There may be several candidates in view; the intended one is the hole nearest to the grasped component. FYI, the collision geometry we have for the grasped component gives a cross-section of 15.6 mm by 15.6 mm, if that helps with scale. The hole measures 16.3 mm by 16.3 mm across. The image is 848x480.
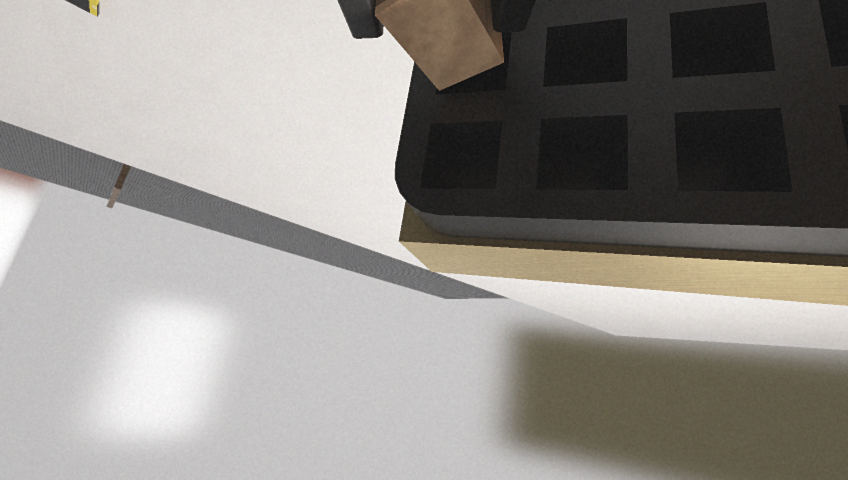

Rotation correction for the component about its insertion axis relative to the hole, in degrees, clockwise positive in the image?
+9

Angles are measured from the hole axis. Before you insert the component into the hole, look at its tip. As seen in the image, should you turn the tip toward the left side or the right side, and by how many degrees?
The left side, 16 degrees

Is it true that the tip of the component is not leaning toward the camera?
No

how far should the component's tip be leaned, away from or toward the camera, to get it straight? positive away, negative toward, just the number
+2°
